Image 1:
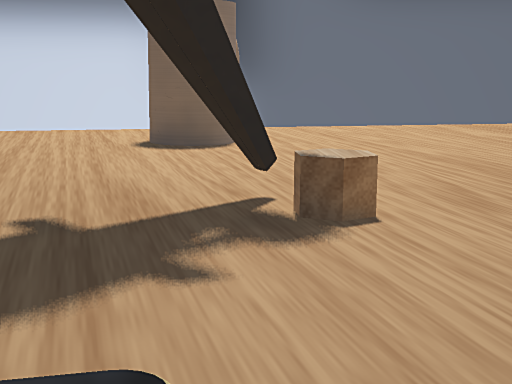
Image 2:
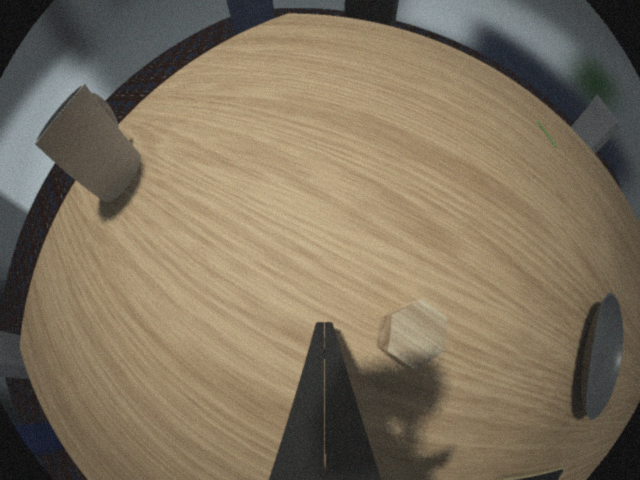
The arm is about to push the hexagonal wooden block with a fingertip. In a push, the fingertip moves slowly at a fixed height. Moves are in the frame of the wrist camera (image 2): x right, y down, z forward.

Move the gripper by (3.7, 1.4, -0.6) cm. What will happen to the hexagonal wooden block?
It slides, and turns counterclockwise by about 25° (seen from above).

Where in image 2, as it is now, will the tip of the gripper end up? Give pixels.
(394, 350)

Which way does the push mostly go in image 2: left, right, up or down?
right
